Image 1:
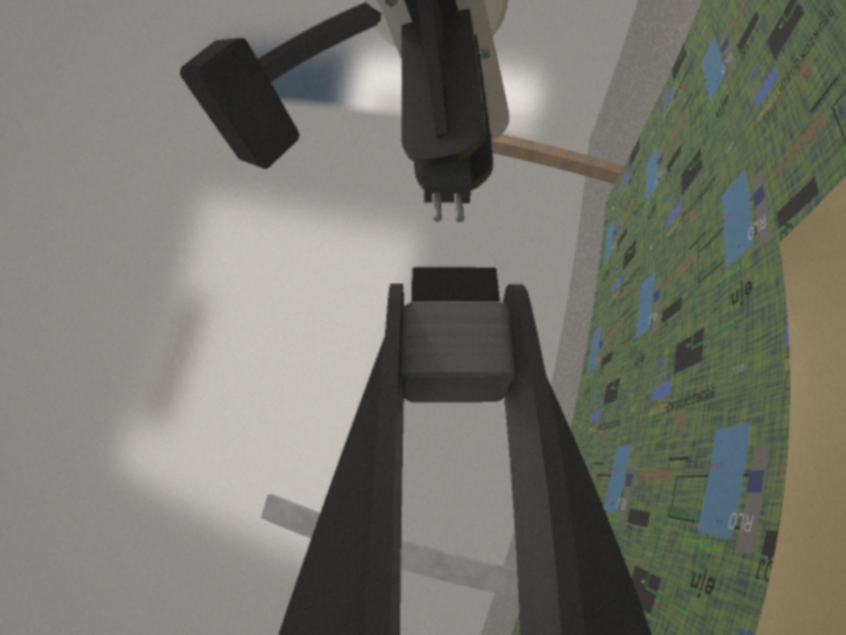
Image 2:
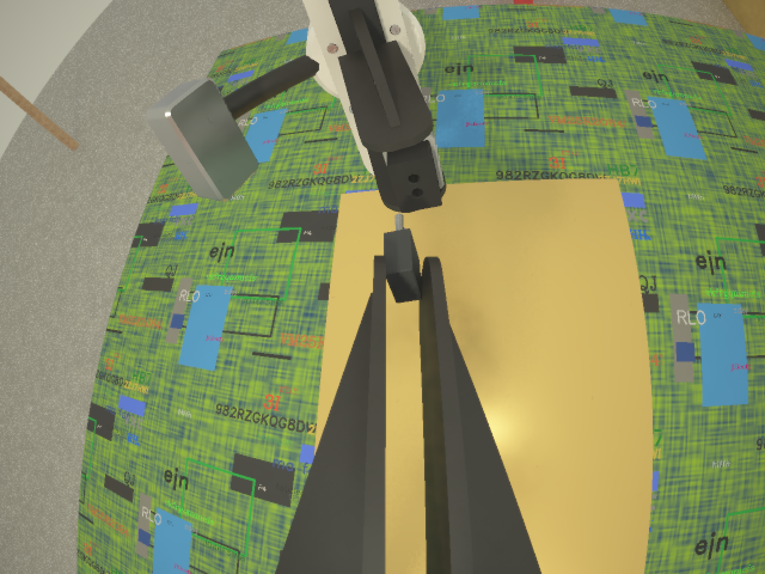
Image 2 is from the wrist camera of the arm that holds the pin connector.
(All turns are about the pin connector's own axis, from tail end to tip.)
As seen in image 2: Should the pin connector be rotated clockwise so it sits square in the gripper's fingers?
Yes

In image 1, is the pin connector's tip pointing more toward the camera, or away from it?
Toward

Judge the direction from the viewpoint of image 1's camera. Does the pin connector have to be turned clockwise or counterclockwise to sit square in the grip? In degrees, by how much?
16.6 degrees counterclockwise
